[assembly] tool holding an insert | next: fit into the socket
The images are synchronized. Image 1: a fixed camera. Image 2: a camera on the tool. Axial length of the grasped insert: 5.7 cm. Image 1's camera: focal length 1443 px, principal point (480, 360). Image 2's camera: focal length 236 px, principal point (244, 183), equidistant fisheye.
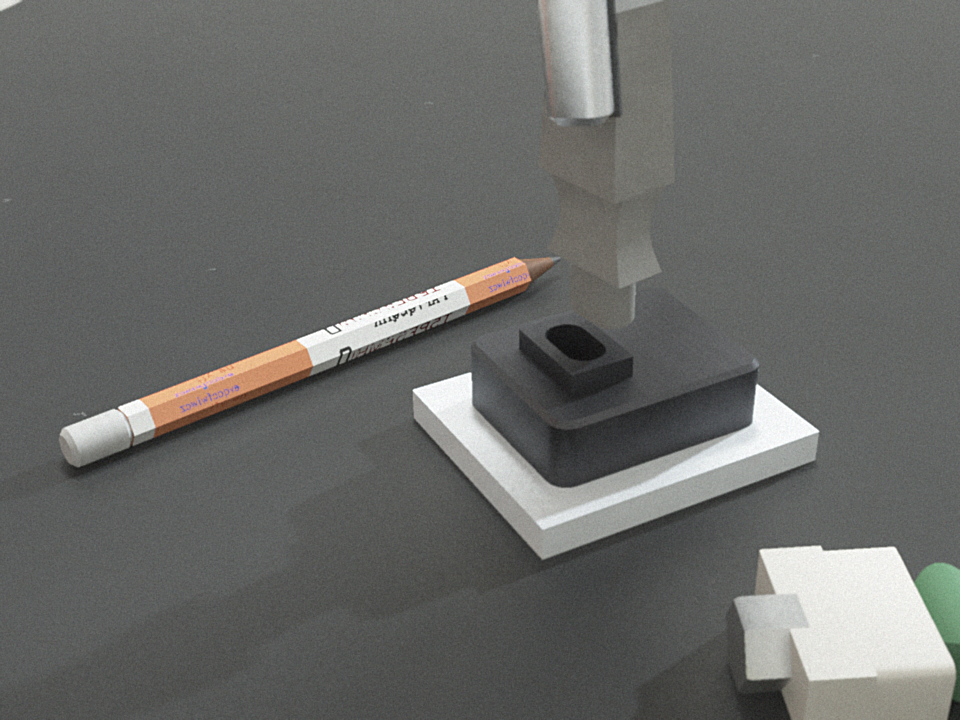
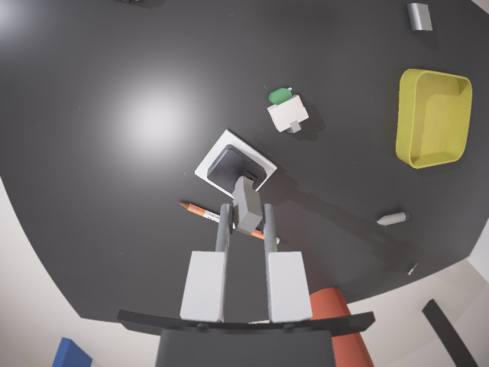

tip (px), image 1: (601, 313)
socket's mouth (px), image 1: (575, 342)
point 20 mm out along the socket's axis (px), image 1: (577, 241)
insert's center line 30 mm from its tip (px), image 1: (606, 156)
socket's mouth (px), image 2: (245, 183)
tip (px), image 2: (241, 182)
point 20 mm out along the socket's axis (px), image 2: (248, 195)
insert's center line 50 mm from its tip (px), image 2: (247, 217)
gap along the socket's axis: 4 mm
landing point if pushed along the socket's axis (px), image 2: (240, 180)
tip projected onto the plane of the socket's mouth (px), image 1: (601, 333)

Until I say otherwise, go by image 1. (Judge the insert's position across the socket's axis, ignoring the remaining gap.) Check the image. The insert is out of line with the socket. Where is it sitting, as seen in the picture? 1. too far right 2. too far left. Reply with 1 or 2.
1

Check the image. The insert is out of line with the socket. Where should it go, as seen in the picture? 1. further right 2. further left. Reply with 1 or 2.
2

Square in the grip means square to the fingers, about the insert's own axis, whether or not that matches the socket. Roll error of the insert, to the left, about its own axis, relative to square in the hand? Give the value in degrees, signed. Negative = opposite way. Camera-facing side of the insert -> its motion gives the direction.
30

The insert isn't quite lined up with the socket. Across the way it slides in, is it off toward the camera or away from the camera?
away

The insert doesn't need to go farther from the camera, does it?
No, it doesn't.

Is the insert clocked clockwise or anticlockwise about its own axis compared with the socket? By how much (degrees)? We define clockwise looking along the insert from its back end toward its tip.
anticlockwise, 9 deg

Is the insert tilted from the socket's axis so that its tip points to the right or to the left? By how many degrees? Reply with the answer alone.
0 deg

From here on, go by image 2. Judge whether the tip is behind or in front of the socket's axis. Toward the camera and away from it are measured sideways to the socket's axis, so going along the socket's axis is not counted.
in front

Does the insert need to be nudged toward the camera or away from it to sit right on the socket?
Away from it
